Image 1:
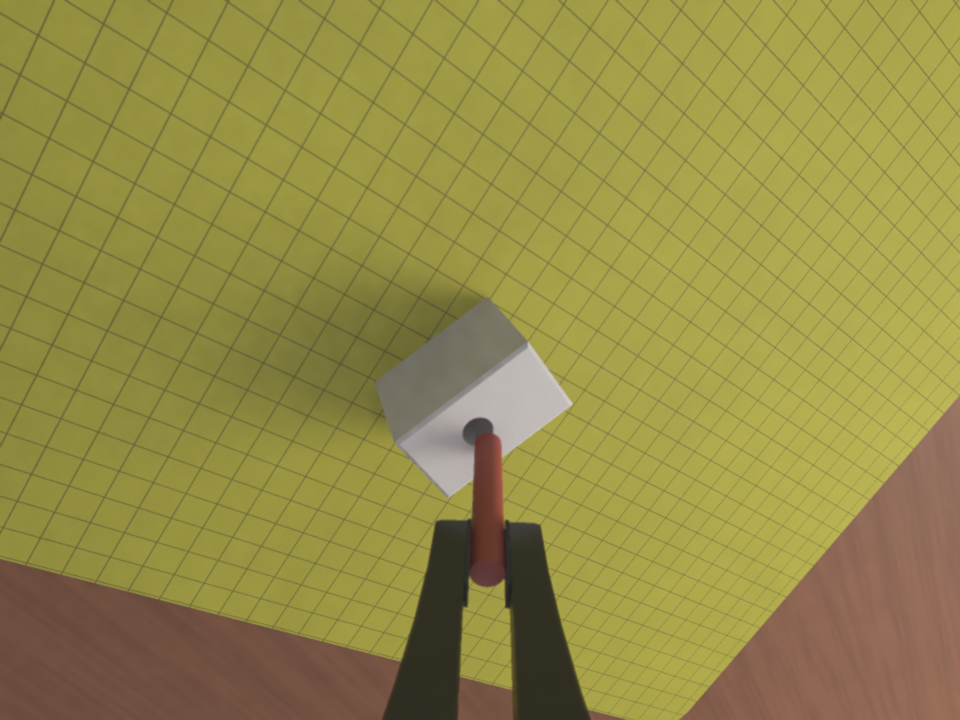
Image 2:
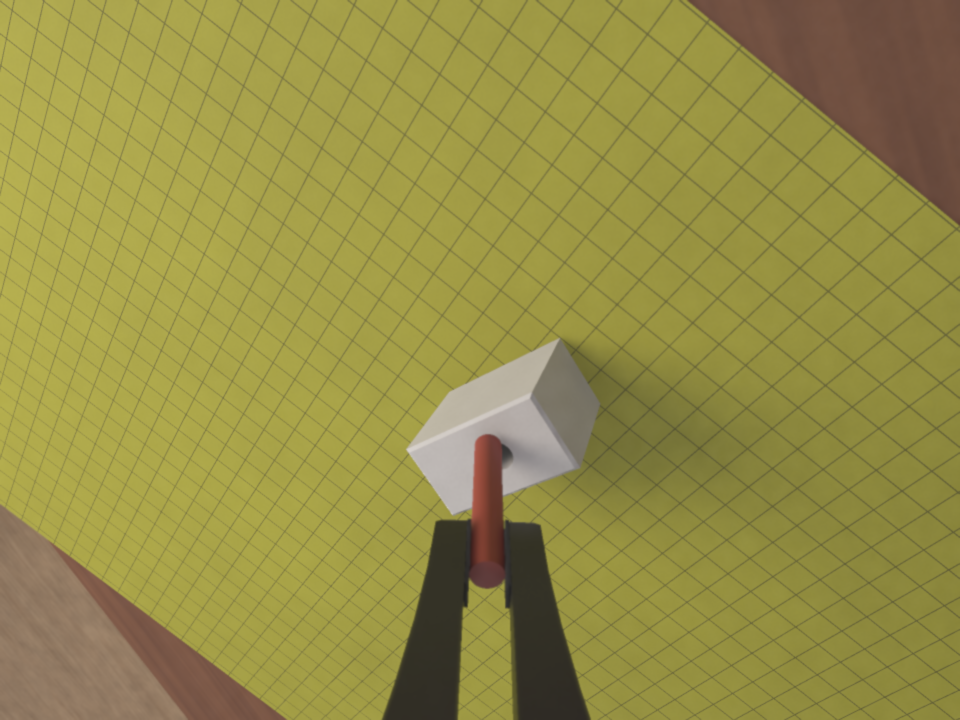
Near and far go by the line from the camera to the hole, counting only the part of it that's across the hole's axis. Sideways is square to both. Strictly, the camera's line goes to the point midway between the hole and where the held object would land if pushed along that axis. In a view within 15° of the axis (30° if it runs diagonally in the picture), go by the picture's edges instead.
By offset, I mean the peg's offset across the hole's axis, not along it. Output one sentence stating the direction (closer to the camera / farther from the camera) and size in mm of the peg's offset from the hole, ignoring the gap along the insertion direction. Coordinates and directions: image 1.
The peg is 4.3 mm farther from the camera.
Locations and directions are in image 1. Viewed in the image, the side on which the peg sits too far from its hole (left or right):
Right
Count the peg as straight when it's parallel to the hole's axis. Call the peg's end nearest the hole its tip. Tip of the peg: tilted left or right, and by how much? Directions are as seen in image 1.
Right by 15°
